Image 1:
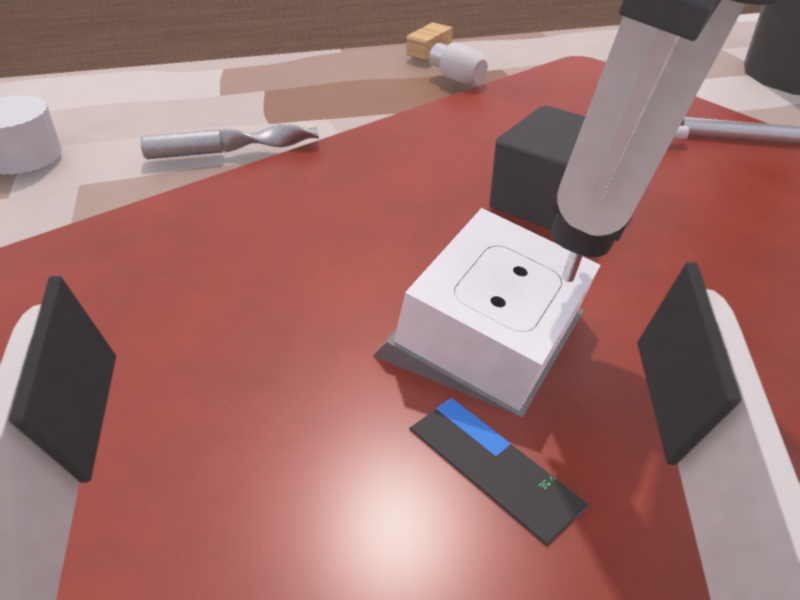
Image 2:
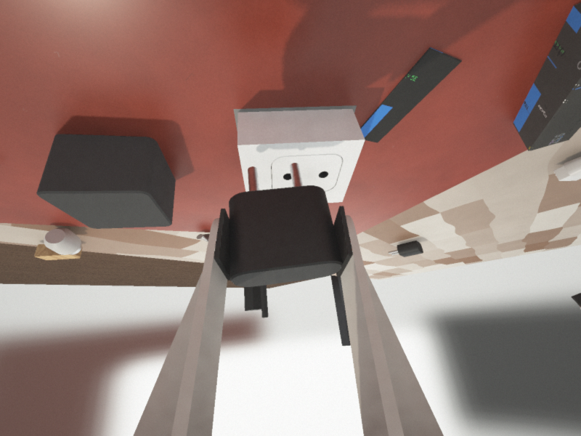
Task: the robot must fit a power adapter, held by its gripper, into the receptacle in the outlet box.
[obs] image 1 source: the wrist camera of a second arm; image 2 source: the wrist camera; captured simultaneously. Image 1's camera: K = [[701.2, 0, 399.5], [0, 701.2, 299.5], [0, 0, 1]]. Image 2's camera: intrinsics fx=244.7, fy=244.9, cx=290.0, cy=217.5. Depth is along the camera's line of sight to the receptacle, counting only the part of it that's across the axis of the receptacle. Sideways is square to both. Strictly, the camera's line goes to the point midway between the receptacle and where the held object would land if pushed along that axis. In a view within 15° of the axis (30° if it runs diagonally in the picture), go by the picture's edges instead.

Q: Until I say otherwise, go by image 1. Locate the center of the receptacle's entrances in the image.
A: x=509, y=286
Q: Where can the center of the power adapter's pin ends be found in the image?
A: x=576, y=263
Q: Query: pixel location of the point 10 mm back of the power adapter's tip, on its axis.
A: x=584, y=240
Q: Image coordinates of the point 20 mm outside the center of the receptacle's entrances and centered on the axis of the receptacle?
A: x=526, y=241
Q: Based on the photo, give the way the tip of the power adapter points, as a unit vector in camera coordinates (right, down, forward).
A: [-0.10, 0.71, 0.70]
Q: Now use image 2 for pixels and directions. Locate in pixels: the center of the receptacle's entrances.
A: x=305, y=175
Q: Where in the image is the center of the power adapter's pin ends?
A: x=273, y=167
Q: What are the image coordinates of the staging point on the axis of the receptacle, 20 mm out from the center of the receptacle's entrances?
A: x=311, y=206
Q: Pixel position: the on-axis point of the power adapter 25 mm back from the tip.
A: x=279, y=214
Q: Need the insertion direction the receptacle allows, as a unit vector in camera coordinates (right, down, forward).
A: [-0.11, -0.84, 0.53]
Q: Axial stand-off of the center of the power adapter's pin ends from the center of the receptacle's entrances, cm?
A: 0.75 cm
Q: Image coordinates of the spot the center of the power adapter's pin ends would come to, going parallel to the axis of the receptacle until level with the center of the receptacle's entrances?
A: x=272, y=155
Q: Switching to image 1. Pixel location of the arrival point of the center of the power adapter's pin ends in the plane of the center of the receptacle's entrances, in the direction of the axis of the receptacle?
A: x=568, y=279
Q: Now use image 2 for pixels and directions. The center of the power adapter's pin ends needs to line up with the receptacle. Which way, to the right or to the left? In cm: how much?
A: 1.51 cm right
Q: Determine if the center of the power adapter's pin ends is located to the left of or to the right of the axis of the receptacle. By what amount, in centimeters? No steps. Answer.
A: 1.51 cm left
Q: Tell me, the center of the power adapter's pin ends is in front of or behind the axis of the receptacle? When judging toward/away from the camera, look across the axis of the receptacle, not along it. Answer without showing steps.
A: In front
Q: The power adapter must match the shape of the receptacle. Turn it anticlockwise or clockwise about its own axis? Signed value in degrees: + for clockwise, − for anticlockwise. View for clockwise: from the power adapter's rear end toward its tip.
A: 2
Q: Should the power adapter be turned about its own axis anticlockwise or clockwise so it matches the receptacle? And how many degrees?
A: 2 degrees clockwise
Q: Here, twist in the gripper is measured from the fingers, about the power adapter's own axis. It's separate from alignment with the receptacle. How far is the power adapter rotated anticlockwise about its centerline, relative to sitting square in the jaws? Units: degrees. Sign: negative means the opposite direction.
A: 0
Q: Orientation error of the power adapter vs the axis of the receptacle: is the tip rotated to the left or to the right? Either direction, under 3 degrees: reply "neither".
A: neither
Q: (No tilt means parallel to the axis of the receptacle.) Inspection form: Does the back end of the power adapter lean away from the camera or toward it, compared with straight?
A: The back end leans 4° away from the camera.
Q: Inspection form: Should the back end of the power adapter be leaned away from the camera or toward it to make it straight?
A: The back end should be leaned 4° toward the camera.
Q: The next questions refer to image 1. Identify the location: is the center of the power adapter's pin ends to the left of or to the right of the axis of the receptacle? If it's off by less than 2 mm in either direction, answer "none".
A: Right
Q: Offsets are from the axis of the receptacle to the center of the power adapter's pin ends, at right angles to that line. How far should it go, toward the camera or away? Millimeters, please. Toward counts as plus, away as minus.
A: +15.5 mm
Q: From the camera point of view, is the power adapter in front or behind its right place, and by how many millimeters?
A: Behind, 15.5 mm
